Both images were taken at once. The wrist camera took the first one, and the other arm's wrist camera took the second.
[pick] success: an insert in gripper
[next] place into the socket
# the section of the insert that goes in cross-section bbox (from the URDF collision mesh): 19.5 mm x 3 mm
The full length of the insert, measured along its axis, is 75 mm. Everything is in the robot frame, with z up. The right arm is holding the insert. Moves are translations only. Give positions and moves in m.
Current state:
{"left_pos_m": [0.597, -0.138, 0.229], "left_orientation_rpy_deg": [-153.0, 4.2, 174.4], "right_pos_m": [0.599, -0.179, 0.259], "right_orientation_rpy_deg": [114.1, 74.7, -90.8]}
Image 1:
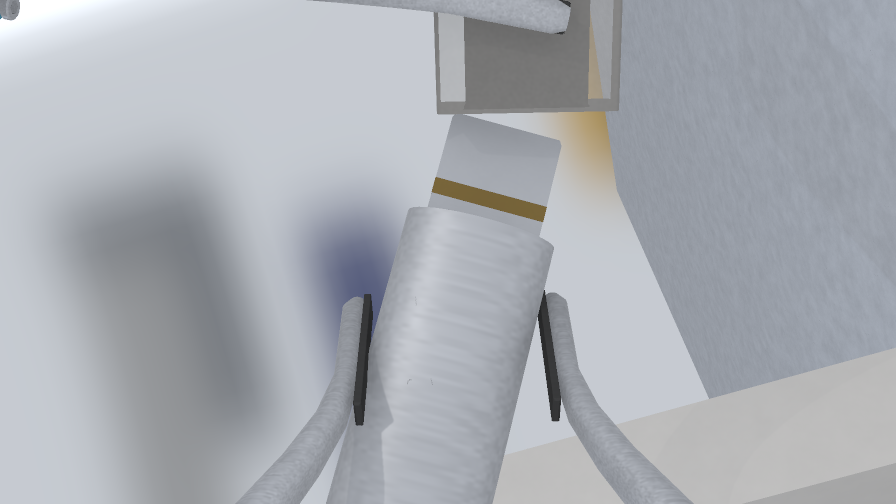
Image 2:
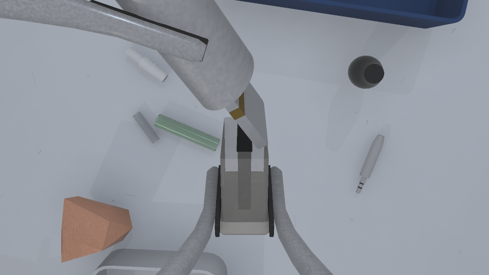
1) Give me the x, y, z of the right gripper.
[0.599, -0.179, 0.259]

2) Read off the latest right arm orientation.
[114.1, 74.7, -90.8]
